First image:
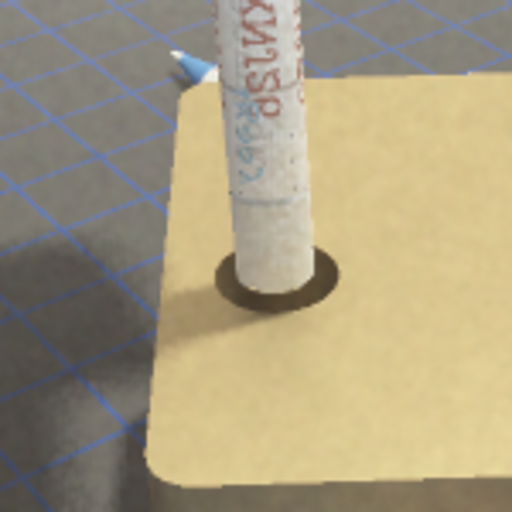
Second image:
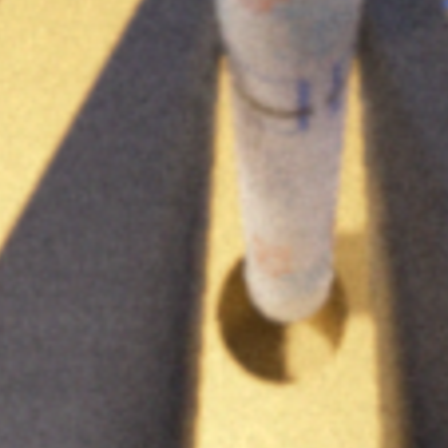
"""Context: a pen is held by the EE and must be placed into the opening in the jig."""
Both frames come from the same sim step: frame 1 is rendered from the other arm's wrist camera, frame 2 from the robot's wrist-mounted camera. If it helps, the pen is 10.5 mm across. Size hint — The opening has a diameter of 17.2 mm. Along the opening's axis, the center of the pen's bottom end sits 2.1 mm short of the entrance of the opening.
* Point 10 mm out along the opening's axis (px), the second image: (281, 286)
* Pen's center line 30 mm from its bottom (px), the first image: (260, 70)
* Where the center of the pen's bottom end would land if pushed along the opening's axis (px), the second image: (289, 282)
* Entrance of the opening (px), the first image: (276, 275)

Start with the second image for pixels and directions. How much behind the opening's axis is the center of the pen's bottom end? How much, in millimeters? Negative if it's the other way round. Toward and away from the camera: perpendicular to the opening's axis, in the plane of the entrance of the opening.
3.3

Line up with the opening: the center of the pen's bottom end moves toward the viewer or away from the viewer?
Toward
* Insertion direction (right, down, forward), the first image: [0.01, 0.80, 0.60]
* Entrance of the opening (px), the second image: (281, 310)
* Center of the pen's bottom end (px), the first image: (275, 277)
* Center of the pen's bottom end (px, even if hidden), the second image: (289, 277)
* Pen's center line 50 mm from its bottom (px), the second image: (289, 174)
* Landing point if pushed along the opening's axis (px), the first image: (276, 290)

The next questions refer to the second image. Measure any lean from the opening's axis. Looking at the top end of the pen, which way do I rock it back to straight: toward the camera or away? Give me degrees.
Away from the camera, 5°
